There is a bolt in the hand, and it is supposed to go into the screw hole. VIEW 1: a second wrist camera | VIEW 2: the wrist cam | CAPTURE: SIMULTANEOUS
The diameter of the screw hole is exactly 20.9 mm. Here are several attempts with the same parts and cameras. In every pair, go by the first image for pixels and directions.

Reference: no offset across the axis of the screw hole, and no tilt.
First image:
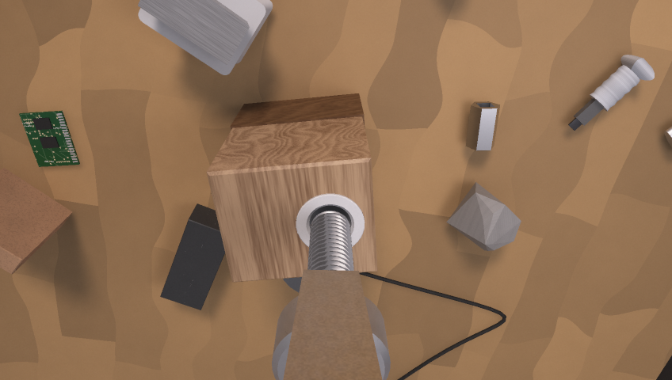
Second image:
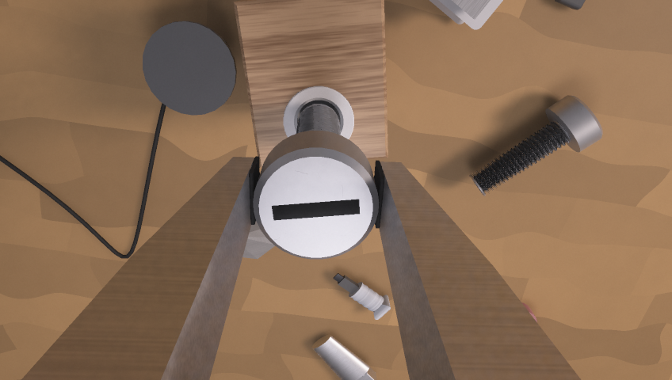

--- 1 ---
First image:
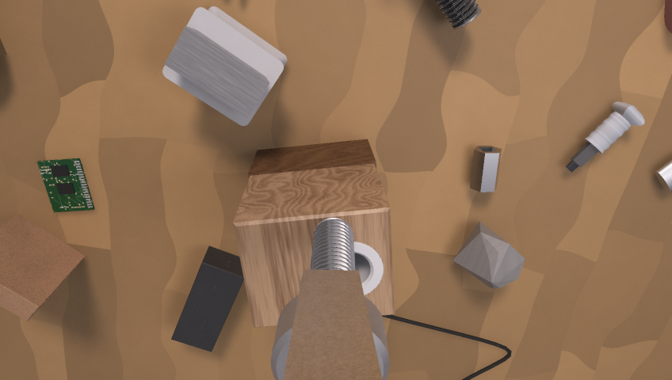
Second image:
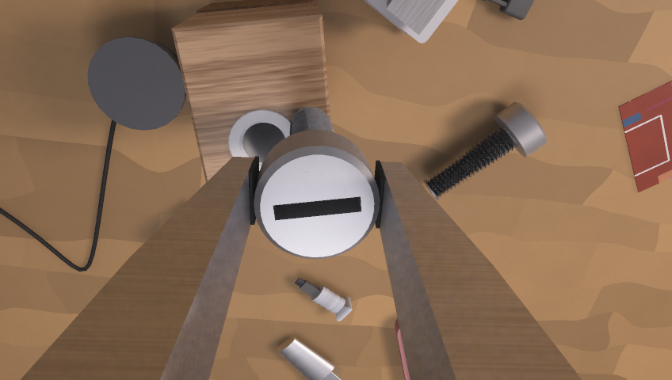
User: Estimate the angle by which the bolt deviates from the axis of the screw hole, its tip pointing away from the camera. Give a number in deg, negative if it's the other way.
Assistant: -0.4
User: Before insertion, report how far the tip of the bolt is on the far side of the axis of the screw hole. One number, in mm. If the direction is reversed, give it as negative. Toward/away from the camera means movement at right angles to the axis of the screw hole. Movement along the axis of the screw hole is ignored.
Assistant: -23
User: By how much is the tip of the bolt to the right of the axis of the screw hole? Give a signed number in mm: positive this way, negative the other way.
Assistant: -7
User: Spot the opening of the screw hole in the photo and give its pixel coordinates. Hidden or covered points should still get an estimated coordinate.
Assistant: (350,271)

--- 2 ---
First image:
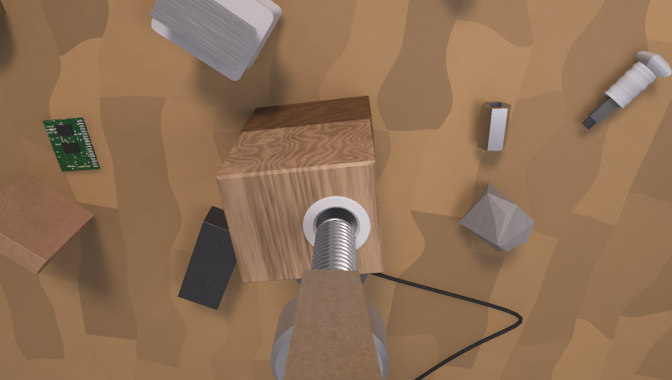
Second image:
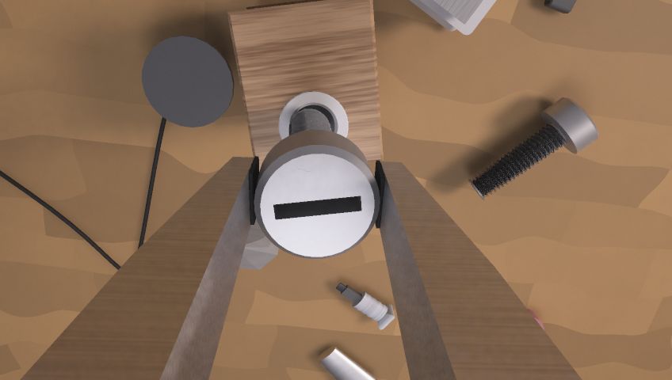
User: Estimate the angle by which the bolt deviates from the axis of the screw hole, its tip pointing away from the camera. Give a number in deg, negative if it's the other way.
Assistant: 3.2
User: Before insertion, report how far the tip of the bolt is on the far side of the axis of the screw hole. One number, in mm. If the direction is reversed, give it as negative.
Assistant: 2
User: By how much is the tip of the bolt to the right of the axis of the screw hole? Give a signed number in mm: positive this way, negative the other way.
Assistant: 0
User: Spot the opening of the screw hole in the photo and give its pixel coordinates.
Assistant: (336,227)
